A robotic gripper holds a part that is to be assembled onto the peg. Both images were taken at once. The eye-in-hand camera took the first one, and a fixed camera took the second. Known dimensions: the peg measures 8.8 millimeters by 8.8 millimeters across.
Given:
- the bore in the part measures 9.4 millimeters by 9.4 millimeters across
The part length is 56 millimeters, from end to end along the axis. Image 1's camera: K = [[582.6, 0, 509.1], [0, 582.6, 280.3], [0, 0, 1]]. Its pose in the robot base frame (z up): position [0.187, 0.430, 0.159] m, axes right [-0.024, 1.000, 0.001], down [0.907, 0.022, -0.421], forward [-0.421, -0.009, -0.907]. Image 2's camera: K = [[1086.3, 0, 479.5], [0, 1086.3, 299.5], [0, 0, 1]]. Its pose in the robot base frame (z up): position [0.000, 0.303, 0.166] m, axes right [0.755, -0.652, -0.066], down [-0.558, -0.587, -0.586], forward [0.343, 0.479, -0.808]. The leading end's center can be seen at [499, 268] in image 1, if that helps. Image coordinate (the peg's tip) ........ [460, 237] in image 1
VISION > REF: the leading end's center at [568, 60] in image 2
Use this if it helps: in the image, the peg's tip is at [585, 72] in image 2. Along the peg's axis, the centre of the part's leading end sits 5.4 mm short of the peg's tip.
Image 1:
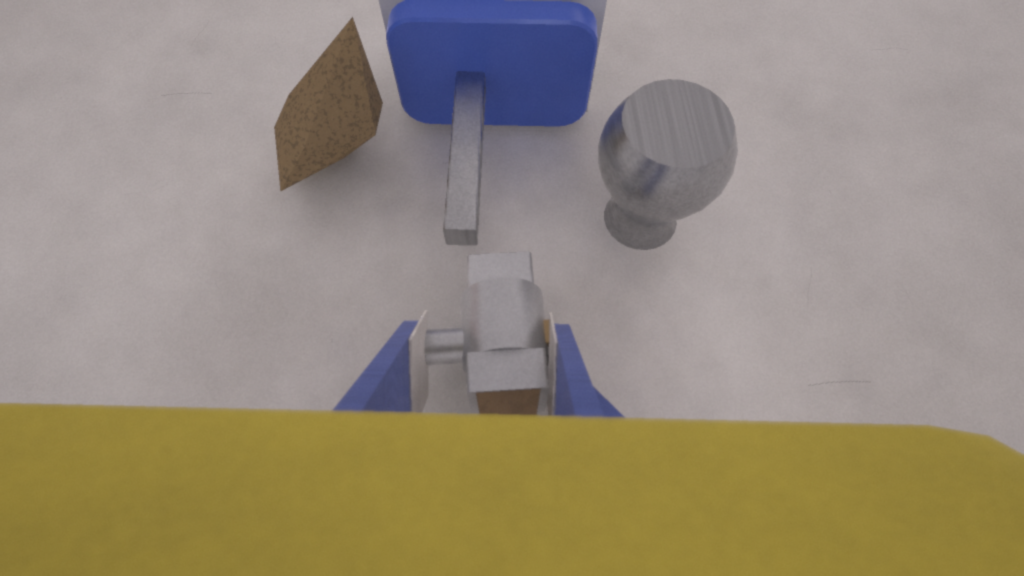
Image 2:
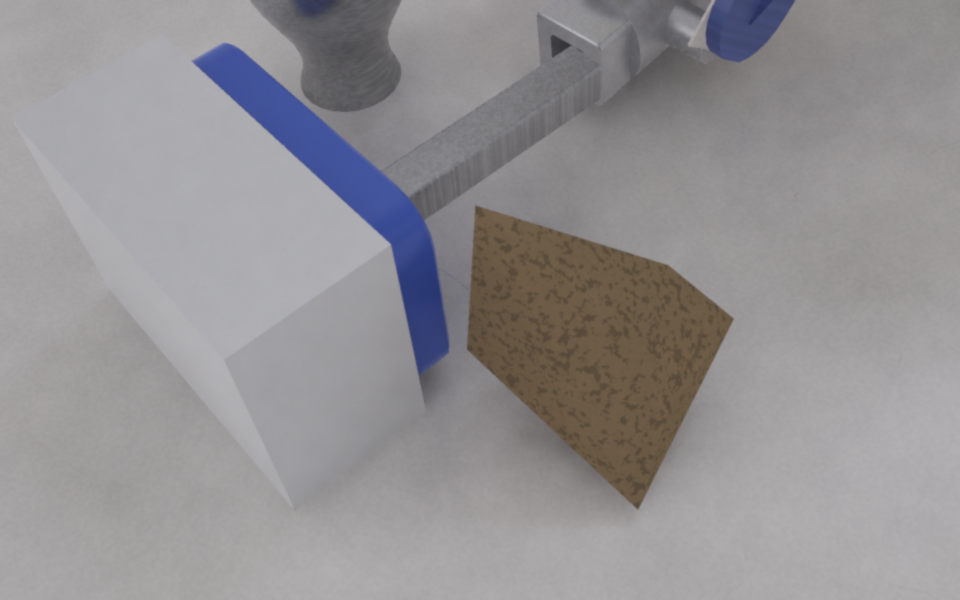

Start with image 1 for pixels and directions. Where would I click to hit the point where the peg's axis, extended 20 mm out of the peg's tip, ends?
[456, 306]
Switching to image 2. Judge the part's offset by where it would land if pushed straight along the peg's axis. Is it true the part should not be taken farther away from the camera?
Yes
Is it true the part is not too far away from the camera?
No
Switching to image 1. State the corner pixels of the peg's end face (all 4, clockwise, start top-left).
[442, 228], [476, 229], [477, 245], [445, 244]
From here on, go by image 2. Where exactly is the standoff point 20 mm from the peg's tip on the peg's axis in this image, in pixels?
[658, 23]
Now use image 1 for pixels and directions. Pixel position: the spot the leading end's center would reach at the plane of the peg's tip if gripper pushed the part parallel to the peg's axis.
[500, 250]
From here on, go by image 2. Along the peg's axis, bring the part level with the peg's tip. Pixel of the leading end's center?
[549, 73]
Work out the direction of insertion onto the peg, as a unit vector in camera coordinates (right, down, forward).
[-0.76, 0.56, -0.34]
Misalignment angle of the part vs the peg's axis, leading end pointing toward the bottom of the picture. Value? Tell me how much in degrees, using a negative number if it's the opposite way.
6
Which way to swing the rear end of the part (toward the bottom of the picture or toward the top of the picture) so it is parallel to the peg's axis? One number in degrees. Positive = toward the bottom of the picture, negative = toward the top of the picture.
6
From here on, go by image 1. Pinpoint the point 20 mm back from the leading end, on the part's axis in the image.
[504, 335]
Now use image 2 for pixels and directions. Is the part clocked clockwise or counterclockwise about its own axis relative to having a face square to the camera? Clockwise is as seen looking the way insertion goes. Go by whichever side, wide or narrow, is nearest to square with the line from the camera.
clockwise
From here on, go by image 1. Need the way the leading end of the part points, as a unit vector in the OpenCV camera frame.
[-0.06, -0.88, 0.47]
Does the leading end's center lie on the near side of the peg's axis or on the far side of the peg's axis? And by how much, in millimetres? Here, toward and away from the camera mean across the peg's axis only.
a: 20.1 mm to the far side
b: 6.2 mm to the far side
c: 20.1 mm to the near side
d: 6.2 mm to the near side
b
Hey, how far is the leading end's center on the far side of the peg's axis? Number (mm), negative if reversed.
6.2
